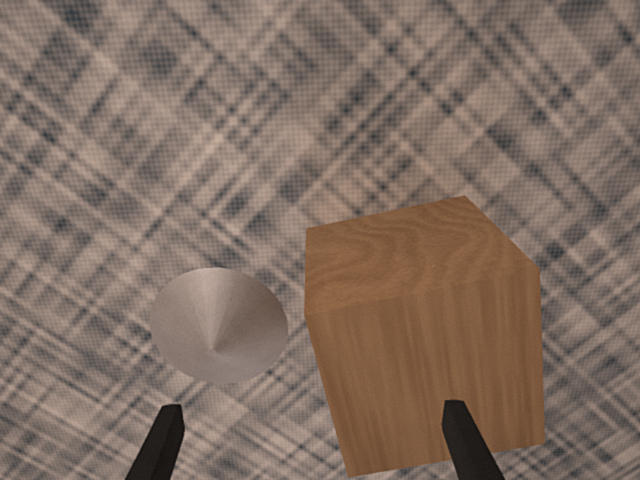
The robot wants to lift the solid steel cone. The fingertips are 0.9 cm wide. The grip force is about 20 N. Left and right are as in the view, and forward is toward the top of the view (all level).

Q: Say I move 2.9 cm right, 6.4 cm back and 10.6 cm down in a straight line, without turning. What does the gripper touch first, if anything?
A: The cube
